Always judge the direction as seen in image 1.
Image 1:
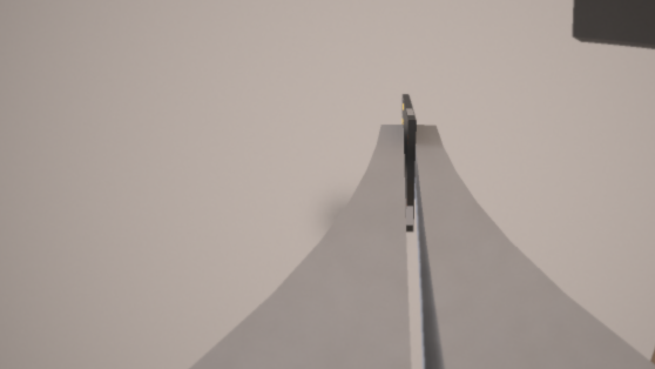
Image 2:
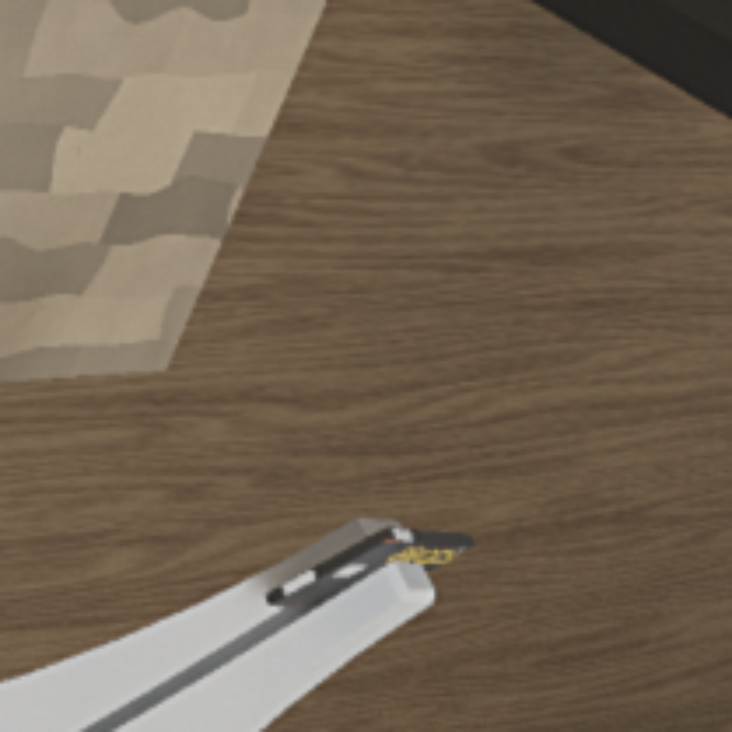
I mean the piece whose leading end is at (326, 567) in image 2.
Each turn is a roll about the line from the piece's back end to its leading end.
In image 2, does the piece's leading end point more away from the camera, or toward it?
Toward
